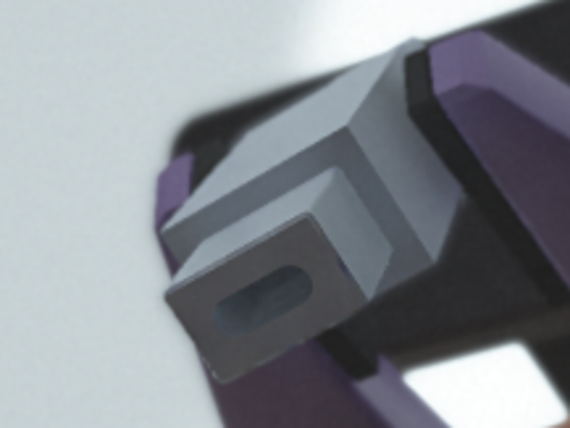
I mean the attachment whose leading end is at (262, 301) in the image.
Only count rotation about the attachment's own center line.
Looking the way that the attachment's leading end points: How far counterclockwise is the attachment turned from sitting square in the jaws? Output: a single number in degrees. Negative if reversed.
-6
